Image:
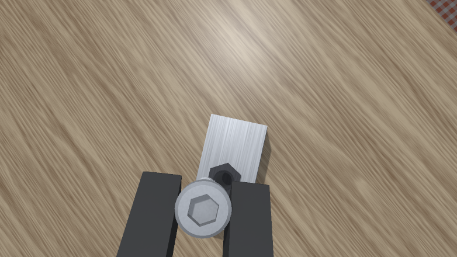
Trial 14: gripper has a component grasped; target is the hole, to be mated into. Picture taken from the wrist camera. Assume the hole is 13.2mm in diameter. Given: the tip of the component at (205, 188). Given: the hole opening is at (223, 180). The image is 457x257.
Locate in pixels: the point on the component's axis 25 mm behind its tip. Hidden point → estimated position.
(205, 194)
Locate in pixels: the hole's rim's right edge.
(231, 180)
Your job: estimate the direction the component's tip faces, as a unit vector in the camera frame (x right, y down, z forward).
[-0.08, 0.06, 1.00]
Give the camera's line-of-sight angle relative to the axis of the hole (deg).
8.2
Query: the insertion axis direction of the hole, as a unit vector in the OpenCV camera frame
[0.09, 0.08, 0.99]
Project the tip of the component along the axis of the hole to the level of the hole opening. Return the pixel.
(226, 178)
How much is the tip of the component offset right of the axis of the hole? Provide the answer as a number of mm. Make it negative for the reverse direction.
2
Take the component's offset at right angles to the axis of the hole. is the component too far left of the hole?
no
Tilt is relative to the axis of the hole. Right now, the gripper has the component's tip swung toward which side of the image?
Left
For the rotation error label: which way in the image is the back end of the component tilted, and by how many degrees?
Right, 9.8°
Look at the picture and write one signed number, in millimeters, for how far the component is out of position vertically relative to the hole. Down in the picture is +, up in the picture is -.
-2 mm
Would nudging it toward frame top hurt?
Yes
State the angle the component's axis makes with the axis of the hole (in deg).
9.9
